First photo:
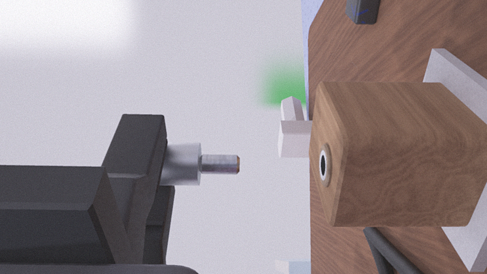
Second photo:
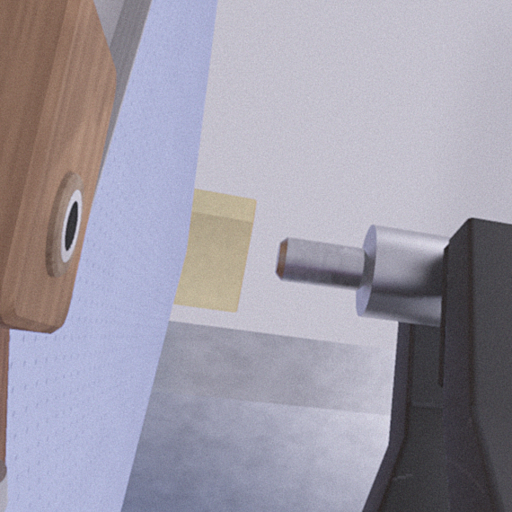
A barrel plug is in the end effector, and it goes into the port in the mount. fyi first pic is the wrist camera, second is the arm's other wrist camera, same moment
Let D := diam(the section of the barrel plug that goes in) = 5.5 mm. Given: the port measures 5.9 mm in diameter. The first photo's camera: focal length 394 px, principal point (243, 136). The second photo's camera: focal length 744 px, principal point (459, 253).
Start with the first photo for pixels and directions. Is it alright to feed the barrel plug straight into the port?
Yes. It's lined up and straight, so slide it straight in.
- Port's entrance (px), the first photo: (323, 165)
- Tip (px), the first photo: (239, 164)
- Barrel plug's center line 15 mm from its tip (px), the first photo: (185, 163)
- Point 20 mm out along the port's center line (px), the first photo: (250, 165)
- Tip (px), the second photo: (277, 257)
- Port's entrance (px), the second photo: (71, 225)
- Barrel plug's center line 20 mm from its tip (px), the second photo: (433, 280)
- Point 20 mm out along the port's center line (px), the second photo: (251, 254)
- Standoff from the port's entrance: 2.31 cm
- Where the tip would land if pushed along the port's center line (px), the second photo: (71, 225)
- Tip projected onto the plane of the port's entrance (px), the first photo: (323, 165)
